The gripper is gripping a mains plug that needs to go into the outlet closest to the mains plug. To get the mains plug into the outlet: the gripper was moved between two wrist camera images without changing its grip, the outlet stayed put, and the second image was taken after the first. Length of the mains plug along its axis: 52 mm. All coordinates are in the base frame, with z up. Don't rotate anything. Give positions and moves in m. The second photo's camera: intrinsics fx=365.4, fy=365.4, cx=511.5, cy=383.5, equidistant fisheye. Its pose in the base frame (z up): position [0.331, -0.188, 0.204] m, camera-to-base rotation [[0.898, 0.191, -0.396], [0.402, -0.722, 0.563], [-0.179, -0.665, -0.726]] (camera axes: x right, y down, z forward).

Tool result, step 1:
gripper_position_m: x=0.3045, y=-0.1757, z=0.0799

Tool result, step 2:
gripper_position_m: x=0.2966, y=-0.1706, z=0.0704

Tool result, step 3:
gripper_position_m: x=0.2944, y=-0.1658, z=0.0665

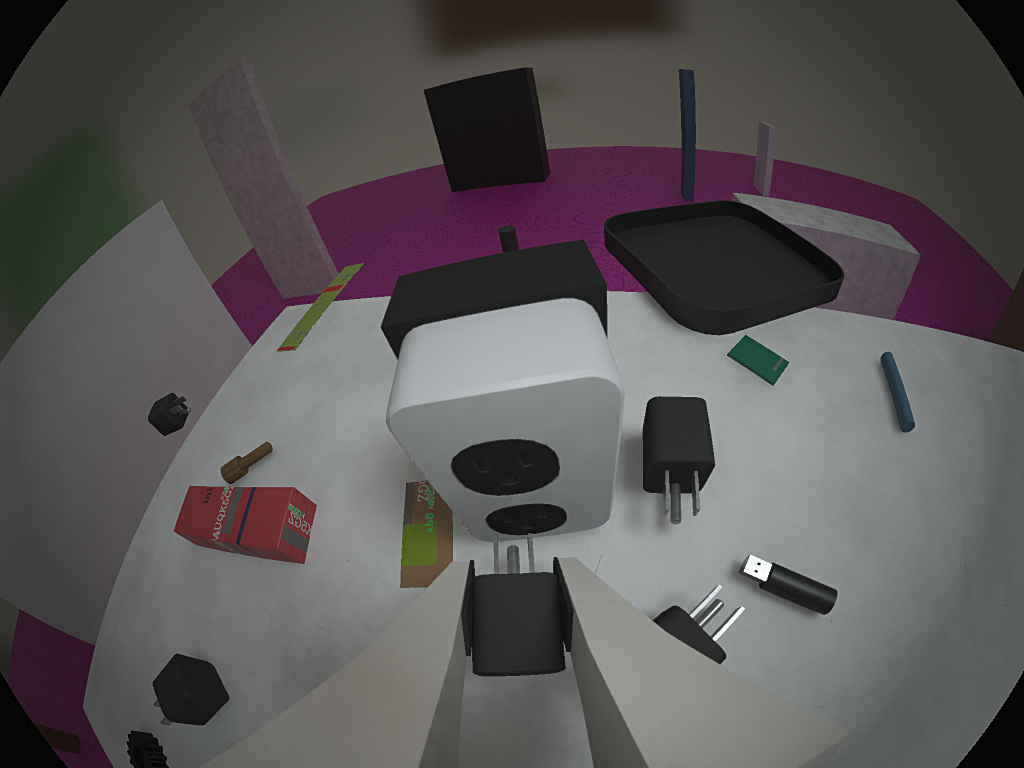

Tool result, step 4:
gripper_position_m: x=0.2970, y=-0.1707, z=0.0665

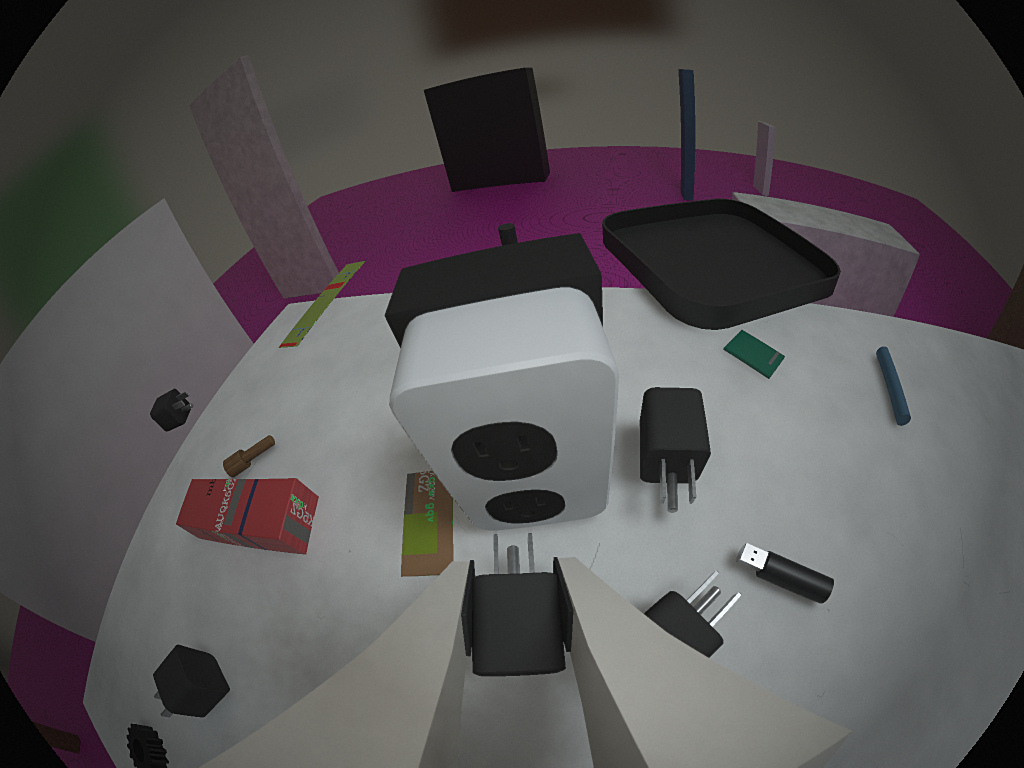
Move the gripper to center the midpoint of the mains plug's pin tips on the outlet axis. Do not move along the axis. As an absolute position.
x=0.3027, y=-0.1677, z=0.0685

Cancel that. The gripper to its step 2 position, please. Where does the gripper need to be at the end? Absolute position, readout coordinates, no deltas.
x=0.2966, y=-0.1706, z=0.0704
